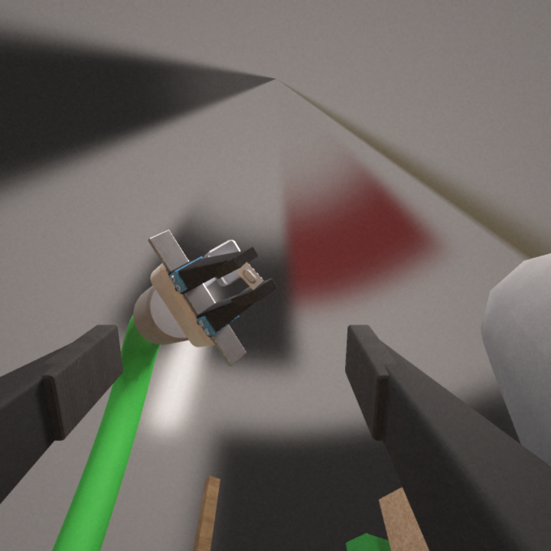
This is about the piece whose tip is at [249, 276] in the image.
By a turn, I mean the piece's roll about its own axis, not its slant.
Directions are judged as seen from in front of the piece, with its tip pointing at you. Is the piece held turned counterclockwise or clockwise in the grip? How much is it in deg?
11.3 deg counterclockwise
